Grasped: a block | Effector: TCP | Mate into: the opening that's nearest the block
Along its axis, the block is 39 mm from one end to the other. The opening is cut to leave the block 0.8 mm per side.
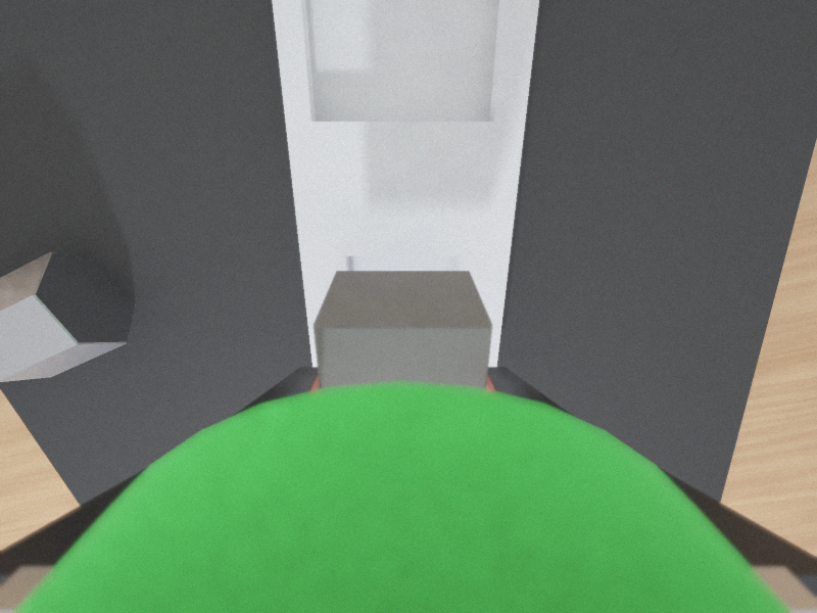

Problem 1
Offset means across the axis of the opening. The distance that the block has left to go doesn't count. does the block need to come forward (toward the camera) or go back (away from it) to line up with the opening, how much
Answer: back, 4.9 mm
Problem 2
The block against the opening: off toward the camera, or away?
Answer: toward the camera
